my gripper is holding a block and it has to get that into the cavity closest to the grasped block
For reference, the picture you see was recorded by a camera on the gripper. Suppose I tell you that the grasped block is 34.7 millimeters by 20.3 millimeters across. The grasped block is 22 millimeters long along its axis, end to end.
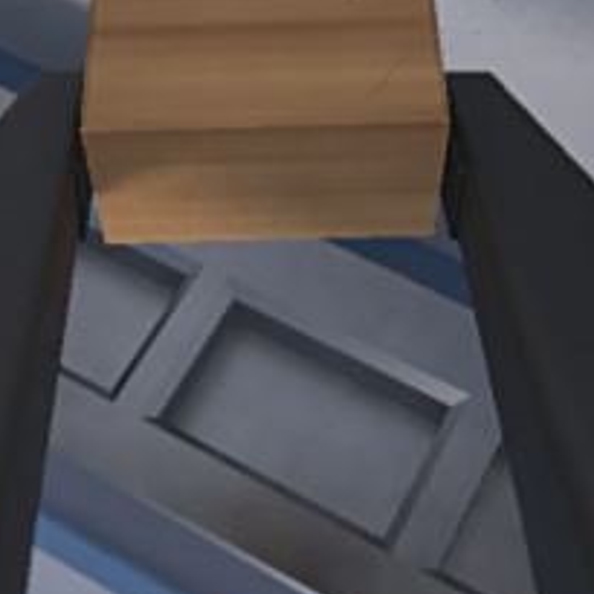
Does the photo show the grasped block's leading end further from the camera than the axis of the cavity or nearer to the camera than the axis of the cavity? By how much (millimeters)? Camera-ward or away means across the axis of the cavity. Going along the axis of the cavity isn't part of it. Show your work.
Leading end at [267, 164], cavity at [304, 406]
Gap along the axis ≈ 60.6 mm
Pushed straight in, it lands at [273, 391]
Its miss has a component of 14.3 px further from the camera
Scale that way ≈ 6.36 px/mm
Offset = 14.3 / 6.36 = 2.2 mm
Answer: 2.2 mm further
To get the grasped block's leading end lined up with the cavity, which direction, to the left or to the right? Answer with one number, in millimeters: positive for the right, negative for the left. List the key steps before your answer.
Leading end at [267, 164], cavity at [304, 406]
Gap along the axis ≈ 60.6 mm
Pushed straight in, it lands at [273, 391]
Its miss has a component of 31.0 px to the left
Scale that way ≈ 6.8 px/mm
Offset = 31.0 / 6.8 = 4.6 mm
Answer: 4.6
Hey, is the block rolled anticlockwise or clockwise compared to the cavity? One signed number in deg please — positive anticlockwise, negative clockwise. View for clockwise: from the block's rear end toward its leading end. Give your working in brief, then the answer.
Across its leading end, its midline runs from [117, 168] to [418, 159]
Matched to the cavity, that would run from [140, 107] to [403, 225]
So it's rolled about 30° anticlockwise
Answer: 30
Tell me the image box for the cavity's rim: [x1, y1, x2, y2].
[156, 291, 452, 534]
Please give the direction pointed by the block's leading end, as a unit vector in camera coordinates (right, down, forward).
[0.05, 0.59, 0.80]
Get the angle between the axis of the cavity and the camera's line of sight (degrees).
23
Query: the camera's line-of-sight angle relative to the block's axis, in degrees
34
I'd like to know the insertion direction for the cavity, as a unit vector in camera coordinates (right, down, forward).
[0.04, 0.58, 0.81]
